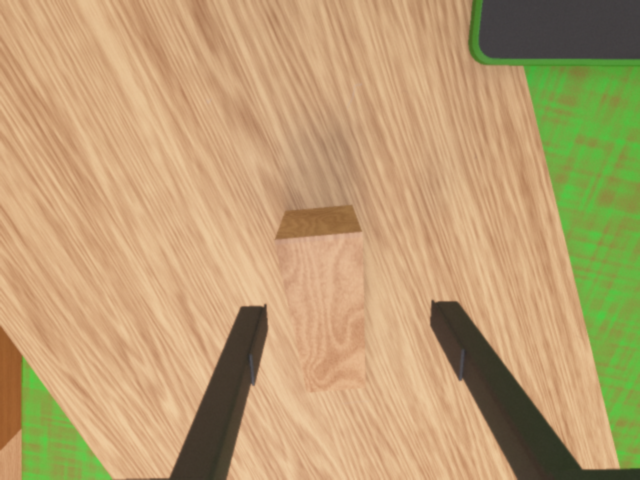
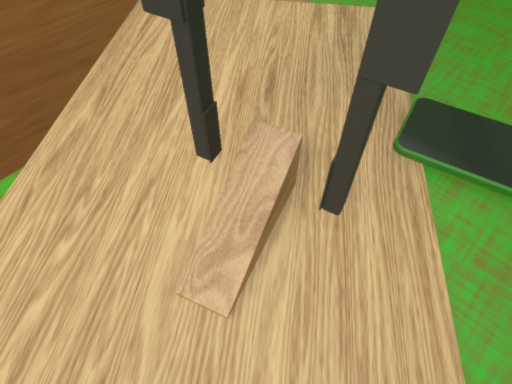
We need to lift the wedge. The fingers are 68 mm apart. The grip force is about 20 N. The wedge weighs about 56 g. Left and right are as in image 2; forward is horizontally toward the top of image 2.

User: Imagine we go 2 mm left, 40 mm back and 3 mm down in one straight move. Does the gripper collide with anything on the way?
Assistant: No
